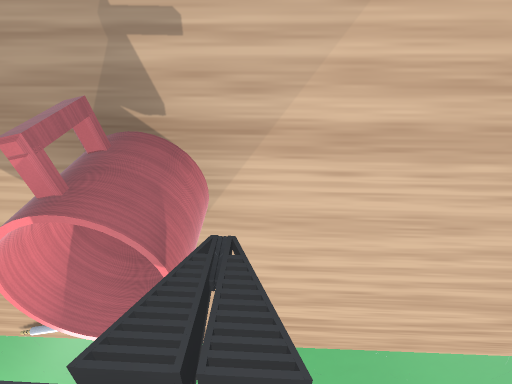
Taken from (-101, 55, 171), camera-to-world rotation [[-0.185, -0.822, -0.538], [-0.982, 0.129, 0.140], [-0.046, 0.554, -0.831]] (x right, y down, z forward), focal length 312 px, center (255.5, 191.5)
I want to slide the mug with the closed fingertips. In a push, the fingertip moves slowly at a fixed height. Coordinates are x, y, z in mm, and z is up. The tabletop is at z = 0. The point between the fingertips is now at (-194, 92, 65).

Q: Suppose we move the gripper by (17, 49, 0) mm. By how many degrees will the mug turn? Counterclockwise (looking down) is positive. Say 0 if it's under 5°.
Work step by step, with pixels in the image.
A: The push goes from (223, 240) to (110, 225).
In the image, it goes mostly left.
The center of mass is at (121, 215). Projected to the push's height, it's at (95, 254).
The push's line passes above the center of mass.
Pushing left, above the center of mass, turns it counterclockwise.
Answer: 21

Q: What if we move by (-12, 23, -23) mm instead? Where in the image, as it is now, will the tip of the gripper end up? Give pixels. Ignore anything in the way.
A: (193, 232)

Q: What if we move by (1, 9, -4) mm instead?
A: (204, 234)
